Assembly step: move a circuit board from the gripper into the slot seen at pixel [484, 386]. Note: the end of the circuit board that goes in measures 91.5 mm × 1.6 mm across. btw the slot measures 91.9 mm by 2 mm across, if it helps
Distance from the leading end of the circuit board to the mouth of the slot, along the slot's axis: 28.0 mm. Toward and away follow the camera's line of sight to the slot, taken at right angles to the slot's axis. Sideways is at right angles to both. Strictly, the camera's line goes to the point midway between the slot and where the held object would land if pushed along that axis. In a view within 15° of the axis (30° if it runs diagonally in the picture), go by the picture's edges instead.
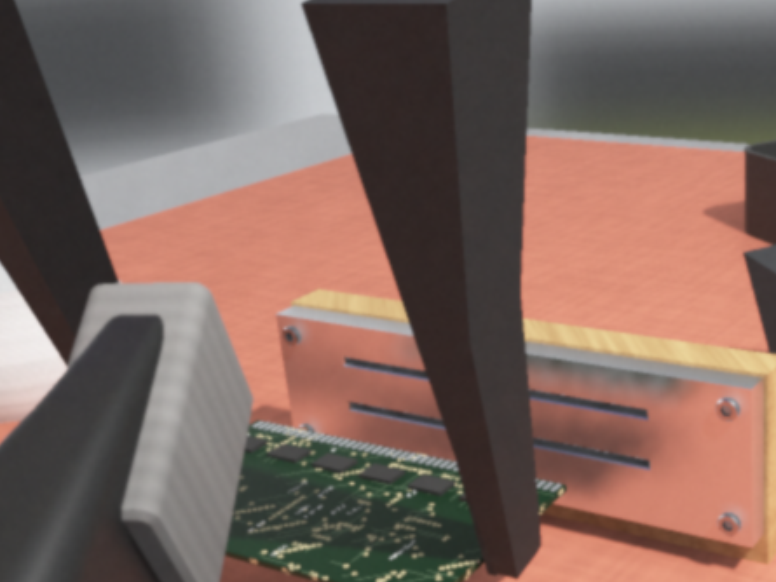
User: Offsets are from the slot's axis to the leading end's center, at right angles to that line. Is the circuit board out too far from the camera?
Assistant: Yes
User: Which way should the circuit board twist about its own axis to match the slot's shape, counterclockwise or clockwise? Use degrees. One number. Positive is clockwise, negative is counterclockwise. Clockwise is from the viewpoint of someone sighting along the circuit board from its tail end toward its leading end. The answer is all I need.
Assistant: 0
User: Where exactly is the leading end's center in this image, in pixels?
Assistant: (401, 452)
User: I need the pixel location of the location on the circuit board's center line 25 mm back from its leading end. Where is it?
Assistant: (334, 498)
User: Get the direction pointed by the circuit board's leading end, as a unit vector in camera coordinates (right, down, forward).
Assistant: [0.48, -0.35, 0.81]
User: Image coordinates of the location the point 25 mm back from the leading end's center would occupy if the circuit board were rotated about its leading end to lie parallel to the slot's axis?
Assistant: (333, 498)
